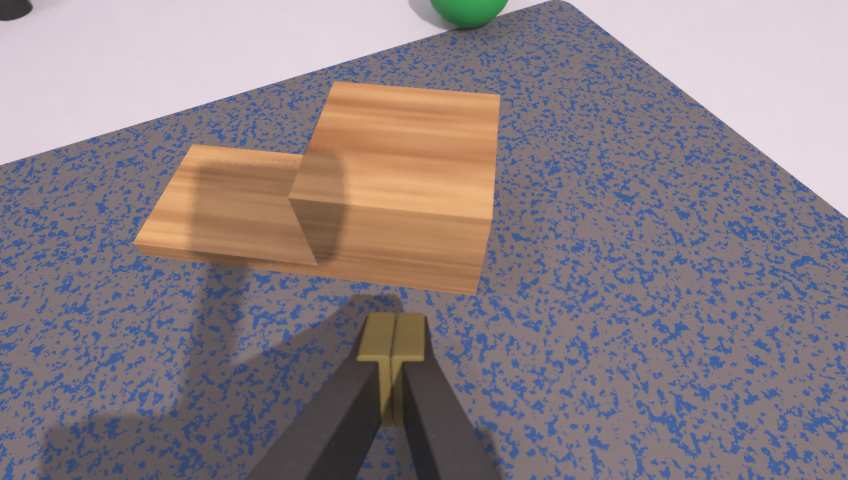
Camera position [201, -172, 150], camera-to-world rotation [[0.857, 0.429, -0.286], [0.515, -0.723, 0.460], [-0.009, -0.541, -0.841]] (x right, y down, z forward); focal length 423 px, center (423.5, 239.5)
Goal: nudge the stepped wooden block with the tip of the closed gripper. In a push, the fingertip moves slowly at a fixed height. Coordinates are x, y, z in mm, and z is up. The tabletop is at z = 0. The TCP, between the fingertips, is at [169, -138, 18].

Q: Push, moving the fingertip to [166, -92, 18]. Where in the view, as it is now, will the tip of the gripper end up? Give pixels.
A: [457, 238]

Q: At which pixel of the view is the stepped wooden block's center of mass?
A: [374, 194]

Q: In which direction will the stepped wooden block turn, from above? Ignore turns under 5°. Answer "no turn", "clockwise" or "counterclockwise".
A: counterclockwise
